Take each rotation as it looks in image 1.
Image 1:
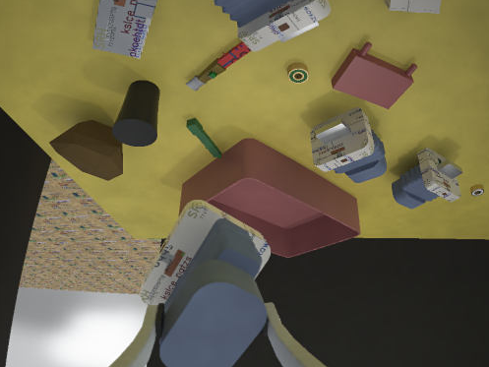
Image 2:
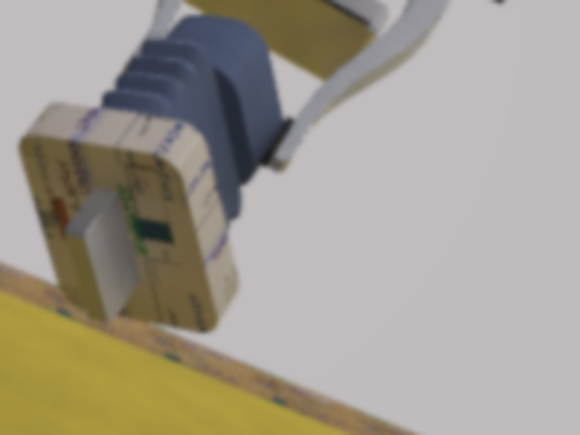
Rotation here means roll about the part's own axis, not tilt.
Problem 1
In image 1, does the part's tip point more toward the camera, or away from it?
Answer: Away
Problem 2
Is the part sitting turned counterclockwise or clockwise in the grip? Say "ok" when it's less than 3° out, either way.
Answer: Clockwise
